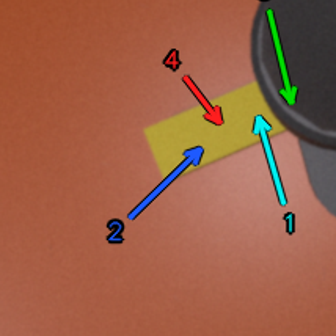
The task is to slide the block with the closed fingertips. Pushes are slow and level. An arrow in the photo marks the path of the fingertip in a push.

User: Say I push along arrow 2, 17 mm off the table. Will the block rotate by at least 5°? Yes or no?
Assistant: No
